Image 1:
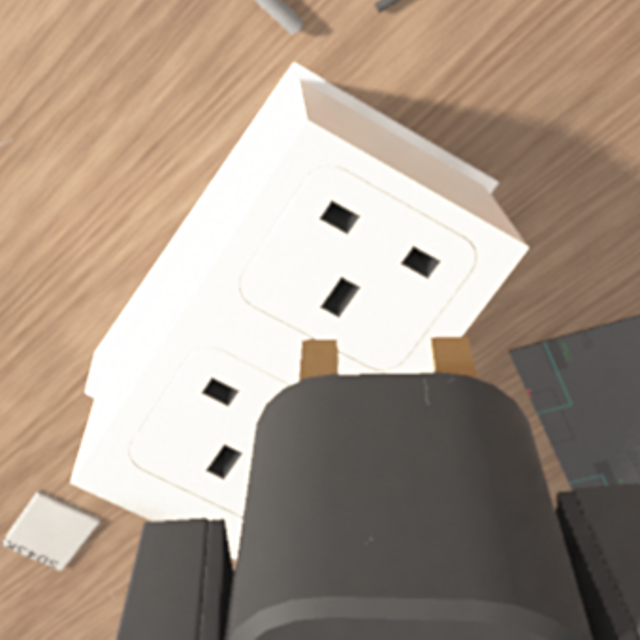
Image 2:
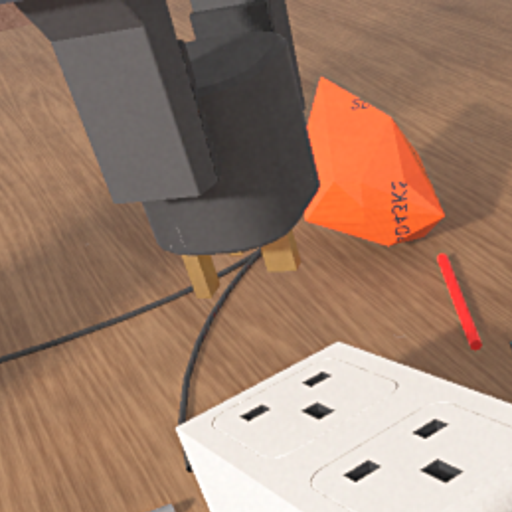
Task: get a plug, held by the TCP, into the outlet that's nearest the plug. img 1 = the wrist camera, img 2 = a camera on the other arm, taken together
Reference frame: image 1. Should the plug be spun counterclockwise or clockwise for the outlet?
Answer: Clockwise
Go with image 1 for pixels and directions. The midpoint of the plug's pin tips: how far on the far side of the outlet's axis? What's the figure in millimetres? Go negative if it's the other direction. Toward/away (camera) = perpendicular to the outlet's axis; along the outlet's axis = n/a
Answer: -0.5
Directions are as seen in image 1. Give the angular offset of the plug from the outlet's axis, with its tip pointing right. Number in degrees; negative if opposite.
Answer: 8
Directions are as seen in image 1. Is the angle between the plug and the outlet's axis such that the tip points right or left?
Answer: right
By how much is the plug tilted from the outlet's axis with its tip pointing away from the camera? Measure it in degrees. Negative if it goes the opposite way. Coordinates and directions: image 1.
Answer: -4
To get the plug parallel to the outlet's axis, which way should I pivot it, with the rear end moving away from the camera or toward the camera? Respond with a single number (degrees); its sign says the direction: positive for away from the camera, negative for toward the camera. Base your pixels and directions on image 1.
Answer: -4
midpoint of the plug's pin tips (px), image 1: (386, 388)
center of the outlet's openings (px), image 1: (357, 272)
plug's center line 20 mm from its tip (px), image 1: (393, 484)
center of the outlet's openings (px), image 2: (303, 403)
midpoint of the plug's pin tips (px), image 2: (258, 269)
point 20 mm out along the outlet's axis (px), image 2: (283, 340)
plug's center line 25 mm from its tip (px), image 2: (230, 177)
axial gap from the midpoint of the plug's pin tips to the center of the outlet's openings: 40.7 mm
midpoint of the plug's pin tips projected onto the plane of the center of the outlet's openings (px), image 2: (302, 404)
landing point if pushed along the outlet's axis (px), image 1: (357, 270)
